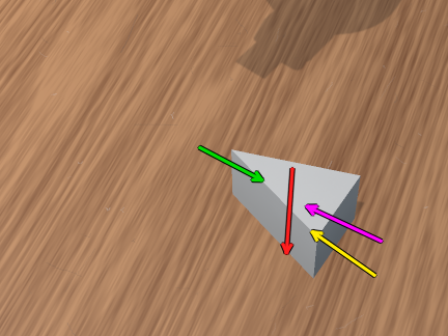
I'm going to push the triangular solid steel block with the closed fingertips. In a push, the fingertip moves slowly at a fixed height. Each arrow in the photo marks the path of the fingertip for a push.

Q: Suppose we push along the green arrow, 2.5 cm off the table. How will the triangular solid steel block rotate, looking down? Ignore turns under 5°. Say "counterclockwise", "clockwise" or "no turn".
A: no turn
